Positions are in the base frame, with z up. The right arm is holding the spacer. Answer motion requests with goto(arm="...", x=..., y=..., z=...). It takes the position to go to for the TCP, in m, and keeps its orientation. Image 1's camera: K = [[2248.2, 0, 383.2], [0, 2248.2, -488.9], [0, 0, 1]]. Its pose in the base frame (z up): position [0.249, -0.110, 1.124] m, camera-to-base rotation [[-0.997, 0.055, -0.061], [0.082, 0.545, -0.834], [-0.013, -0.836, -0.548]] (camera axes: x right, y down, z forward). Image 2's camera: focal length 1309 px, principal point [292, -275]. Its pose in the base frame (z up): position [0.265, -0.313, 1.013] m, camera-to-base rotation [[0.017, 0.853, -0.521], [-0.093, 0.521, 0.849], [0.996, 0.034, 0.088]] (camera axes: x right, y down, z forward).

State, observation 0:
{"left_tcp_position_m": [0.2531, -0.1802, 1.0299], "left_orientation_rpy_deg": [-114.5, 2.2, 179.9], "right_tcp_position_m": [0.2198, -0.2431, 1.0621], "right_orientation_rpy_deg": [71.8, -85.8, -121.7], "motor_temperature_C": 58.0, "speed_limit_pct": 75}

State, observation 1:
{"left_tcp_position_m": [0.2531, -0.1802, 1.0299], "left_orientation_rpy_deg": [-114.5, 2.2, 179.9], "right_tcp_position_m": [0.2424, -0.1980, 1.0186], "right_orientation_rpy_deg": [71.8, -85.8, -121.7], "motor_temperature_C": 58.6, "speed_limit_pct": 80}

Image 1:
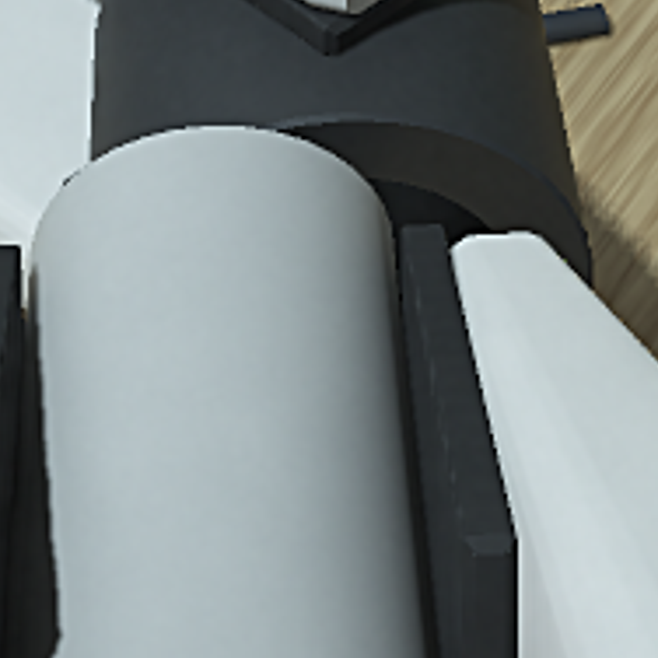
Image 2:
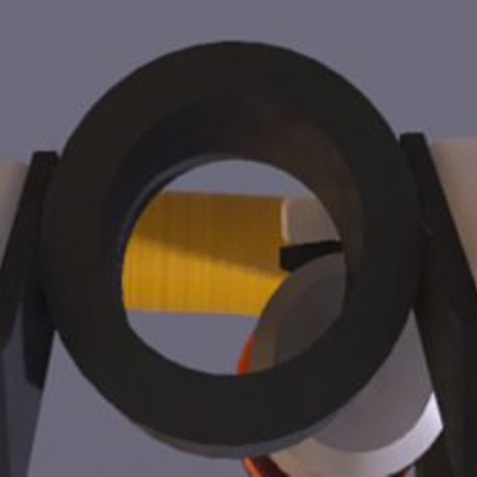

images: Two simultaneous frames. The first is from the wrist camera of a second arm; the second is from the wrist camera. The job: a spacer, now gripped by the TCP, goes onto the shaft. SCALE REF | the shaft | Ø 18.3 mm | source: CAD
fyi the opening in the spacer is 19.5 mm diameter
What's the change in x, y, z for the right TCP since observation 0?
[0.0226, 0.0451, -0.0435]

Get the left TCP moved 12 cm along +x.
goto(arm="left", x=0.3731, y=-0.1802, z=1.0299)

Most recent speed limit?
80%

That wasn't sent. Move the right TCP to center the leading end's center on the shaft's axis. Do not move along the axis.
goto(arm="right", x=0.2489, y=-0.1987, z=1.0291)
